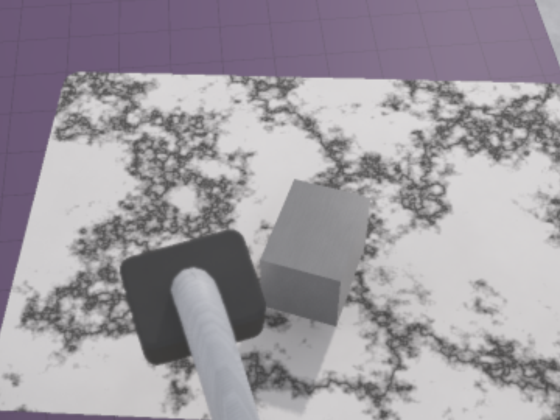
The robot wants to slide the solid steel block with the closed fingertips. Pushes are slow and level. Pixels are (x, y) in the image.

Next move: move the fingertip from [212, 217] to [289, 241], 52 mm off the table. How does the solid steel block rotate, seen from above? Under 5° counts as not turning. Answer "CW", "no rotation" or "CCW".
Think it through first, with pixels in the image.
In the image, it goes mostly right.
The center of mass is at [315, 252]. Projected to the push's height, it's at [316, 232].
The push's line passes below the center of mass.
Pushing right, below the center of mass, turns it counterclockwise.
Answer: CCW
